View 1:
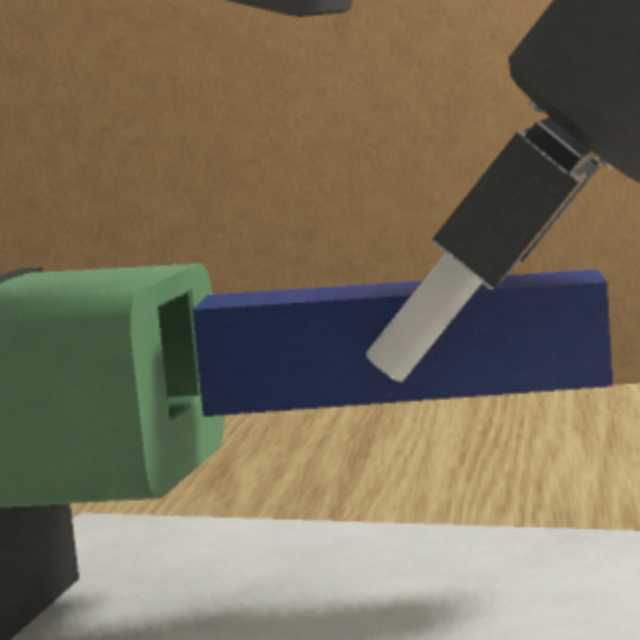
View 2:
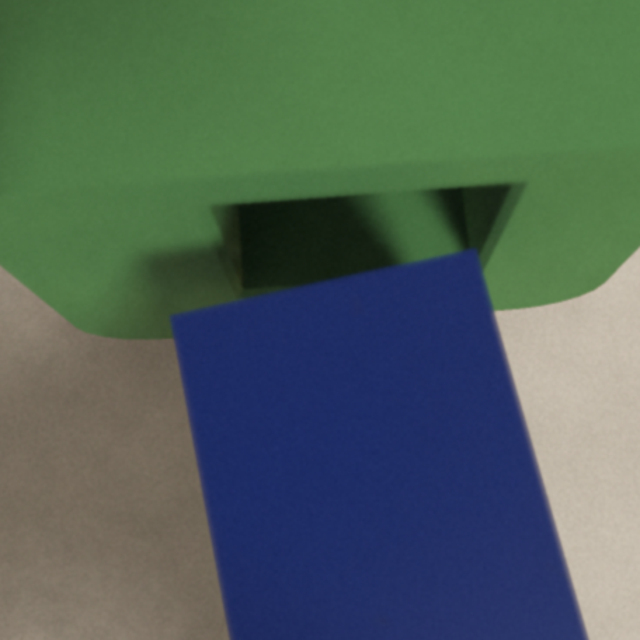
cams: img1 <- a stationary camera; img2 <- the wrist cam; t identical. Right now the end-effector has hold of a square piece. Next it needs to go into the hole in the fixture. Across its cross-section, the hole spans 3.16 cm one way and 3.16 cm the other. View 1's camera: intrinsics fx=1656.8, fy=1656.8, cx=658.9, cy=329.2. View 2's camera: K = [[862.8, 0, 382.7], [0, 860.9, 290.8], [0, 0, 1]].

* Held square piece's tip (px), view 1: (205, 354)
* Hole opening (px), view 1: (181, 353)
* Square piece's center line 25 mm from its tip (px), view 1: (292, 348)
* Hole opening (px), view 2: (361, 248)
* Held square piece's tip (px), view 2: (328, 319)
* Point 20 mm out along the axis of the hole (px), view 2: (377, 415)
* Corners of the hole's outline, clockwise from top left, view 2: (207, 209), (517, 185), (473, 277), (243, 296)
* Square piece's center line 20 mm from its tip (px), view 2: (368, 491)
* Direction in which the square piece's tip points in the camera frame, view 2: [-0.24, -0.94, 0.26]
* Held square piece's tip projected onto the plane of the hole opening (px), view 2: (322, 251)
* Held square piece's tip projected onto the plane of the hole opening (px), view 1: (176, 355)
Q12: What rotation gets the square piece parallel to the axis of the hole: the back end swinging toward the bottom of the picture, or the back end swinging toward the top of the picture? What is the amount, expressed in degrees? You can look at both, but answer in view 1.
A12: 1° down
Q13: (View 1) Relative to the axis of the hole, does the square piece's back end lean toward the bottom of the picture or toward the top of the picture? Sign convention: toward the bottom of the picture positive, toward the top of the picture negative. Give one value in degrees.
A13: -1
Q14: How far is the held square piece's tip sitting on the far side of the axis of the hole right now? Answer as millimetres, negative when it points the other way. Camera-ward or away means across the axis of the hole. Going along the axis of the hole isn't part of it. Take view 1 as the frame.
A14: -5
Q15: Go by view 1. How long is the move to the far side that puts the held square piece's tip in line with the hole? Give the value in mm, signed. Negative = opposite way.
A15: +5
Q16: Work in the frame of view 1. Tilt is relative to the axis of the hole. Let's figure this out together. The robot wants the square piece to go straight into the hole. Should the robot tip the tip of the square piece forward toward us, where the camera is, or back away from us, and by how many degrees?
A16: Back away from us, 8 degrees.
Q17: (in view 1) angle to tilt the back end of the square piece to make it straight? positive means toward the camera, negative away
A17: +8°
